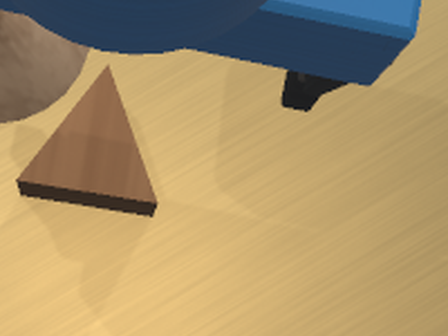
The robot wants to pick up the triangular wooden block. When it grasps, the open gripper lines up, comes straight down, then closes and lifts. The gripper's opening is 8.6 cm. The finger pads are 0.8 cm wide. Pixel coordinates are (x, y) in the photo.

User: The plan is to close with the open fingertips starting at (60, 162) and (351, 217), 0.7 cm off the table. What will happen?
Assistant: A finger hits the triangular wooden block on the way in.
